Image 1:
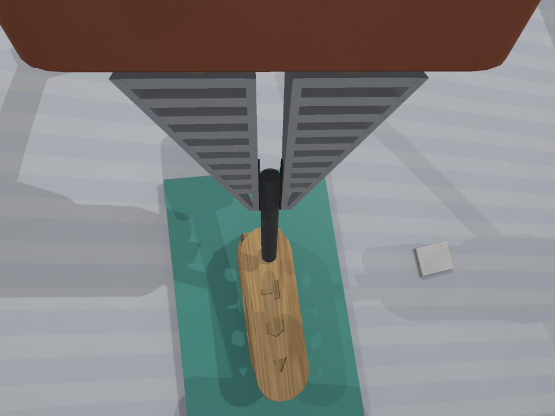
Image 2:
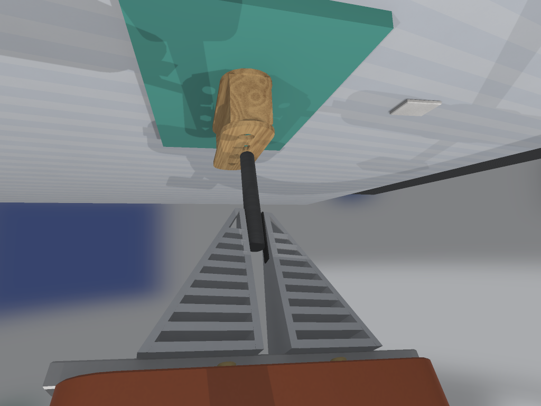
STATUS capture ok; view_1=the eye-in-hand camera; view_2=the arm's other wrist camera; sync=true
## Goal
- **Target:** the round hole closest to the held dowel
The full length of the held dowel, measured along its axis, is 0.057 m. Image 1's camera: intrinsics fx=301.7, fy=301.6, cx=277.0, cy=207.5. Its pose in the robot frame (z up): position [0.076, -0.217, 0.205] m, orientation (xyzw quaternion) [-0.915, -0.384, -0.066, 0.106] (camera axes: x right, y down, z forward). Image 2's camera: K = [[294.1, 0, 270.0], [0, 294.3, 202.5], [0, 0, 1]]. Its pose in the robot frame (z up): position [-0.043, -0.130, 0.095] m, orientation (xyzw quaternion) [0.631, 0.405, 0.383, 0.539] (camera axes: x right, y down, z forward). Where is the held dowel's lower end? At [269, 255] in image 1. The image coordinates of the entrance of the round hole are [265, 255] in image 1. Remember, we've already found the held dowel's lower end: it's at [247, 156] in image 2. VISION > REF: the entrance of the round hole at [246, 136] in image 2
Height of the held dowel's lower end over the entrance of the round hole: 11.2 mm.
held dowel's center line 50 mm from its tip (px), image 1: [270, 188]
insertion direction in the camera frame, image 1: [-0.20, 0.14, 0.97]
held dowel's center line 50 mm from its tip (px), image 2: [254, 232]
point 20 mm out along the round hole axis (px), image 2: [247, 172]
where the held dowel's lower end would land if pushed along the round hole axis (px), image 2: [246, 136]
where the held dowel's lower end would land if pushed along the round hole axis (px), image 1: [265, 255]
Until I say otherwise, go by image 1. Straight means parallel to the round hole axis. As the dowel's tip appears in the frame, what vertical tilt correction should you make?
Tip tilted up
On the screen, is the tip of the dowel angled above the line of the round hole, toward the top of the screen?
No
